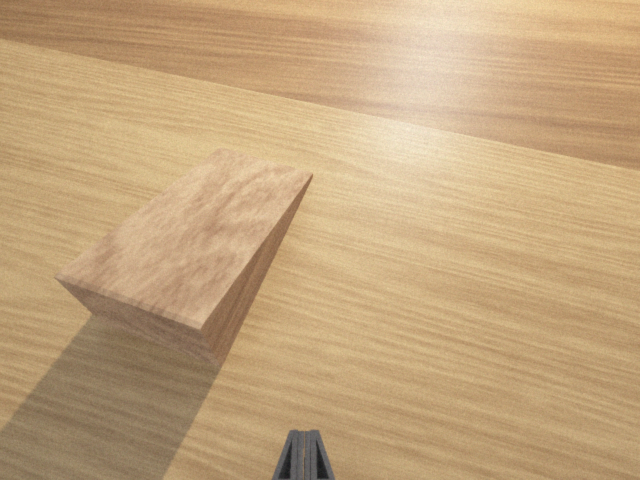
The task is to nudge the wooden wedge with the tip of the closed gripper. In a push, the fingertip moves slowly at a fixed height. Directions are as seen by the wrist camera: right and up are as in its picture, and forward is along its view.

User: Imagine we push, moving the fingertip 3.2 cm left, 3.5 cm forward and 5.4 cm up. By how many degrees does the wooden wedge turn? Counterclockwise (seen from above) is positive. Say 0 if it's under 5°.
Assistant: 0
